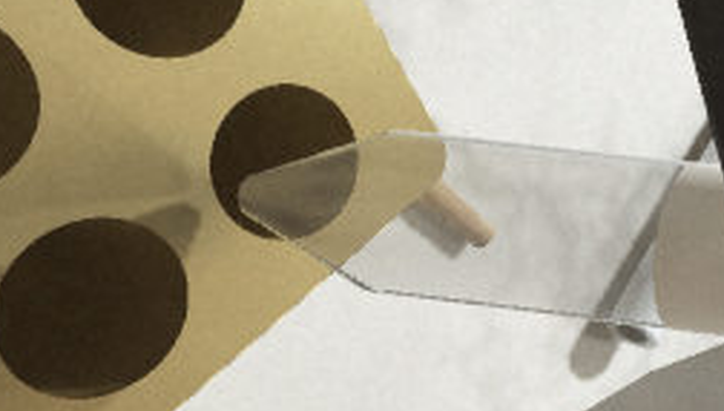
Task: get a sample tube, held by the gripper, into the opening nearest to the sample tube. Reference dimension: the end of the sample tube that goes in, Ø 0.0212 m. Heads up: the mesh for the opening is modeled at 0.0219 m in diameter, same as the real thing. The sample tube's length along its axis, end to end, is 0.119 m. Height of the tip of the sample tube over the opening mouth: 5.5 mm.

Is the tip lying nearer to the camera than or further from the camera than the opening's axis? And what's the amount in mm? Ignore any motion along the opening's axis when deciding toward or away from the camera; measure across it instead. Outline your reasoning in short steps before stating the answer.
Tip at [252, 194], opening at [288, 162]
Gap along the axis ≈ 5.5 mm
Pushed straight in, it lands at [224, 193]
Its miss has a component of 60.9 px nearer to the camera
Scale that way ≈ 7.1 px/mm
Offset = 60.9 / 7.1 = 8.6 mm
=> 8.6 mm nearer
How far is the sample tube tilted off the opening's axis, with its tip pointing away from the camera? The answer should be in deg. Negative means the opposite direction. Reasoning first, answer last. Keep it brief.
Tip at [252, 194]
50 mm back along its center line: [619, 237]
If it were straight, that would be at [545, 211]
The difference has a component of 92.4 px further from the camera
At about 5.94 px/mm, that's 92.4 / 5.94 = 15.6 mm
Its back end leans asin(15.6 / 50) = 18° that way, so its tip points nearer to the camera
=> -18
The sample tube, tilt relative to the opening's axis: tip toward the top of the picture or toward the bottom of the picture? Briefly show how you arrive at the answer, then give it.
Tip at [252, 194]
50 mm back along its center line: [619, 237]
If it were straight, that would be at [545, 211]
The difference has a component of 25.6 px toward the bottom of the picture
At about 8.31 px/mm, that's 25.6 / 8.31 = 3.1 mm
Its back end leans asin(3.1 / 50) = 4° that way, so its tip points toward the top of the picture
=> Up
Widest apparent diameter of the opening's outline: 157 px
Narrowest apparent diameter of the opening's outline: 147 px
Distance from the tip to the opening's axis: 9.7 mm
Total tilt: 18°
